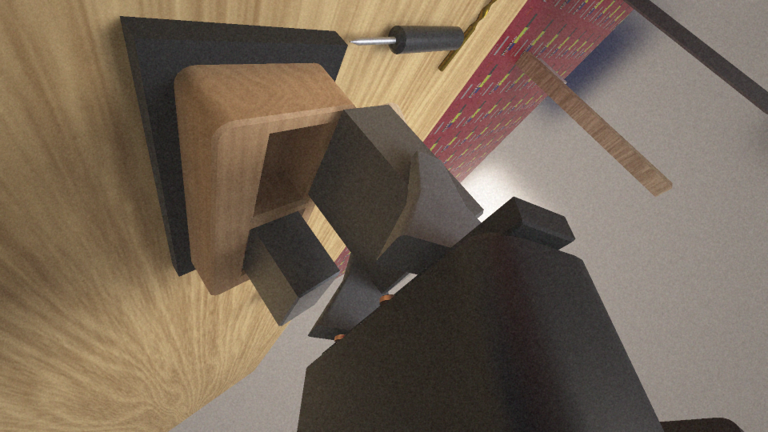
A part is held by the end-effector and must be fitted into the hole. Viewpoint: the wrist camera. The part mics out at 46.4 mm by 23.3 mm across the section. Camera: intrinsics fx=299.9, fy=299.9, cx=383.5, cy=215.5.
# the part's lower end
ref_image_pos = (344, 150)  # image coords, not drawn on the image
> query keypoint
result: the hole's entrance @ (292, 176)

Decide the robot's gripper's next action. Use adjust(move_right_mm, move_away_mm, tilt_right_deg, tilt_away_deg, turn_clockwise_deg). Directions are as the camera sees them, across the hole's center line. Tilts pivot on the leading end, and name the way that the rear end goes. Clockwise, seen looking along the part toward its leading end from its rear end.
adjust(-22.9, -6.9, -1, 1, -2)
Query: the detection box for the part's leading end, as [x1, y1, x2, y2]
[309, 105, 384, 190]
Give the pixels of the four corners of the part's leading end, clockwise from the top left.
(343, 109), (384, 105), (344, 179), (309, 190)
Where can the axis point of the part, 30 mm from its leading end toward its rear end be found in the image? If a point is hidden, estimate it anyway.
(388, 204)
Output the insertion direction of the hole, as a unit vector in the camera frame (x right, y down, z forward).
[-0.60, -0.77, 0.22]
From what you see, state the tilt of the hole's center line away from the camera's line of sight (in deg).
62°
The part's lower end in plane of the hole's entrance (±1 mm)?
yes
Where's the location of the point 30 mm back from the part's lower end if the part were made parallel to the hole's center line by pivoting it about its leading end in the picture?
(387, 205)
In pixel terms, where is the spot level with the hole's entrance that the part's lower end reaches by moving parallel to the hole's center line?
(343, 149)
